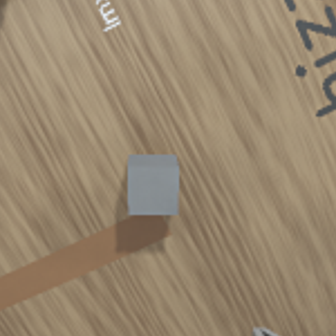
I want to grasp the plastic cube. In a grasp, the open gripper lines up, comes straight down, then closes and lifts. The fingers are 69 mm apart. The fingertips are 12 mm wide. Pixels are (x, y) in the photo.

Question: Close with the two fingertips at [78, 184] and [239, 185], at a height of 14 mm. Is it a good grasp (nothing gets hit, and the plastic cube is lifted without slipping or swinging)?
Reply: Yes.
